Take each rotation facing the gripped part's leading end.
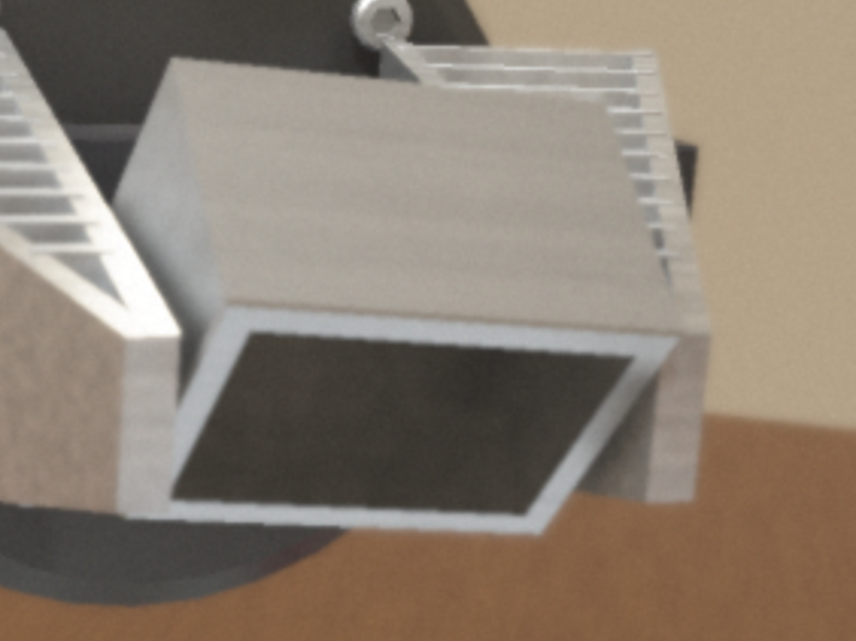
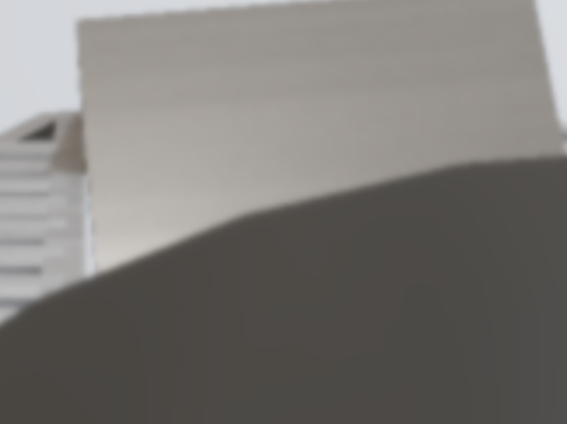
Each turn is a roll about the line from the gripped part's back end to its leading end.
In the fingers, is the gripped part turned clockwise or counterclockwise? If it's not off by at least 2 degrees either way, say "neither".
clockwise
